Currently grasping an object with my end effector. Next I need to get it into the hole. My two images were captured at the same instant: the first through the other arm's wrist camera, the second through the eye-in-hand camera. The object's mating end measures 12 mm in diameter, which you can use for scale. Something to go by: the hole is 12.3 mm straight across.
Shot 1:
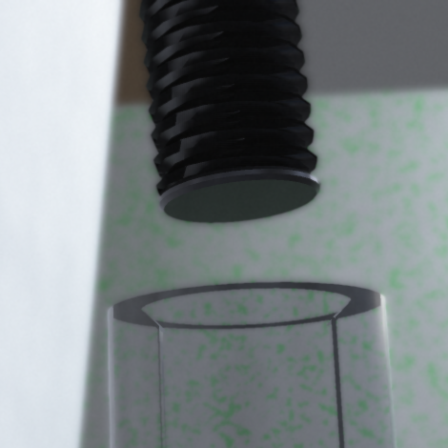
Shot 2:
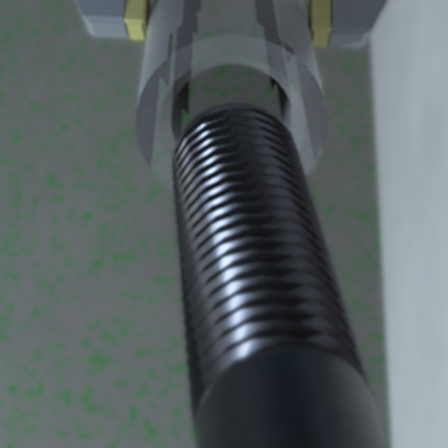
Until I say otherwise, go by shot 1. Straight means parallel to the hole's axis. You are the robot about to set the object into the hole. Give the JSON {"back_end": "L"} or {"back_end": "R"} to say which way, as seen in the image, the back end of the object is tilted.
{"back_end": "L"}
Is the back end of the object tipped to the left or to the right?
left
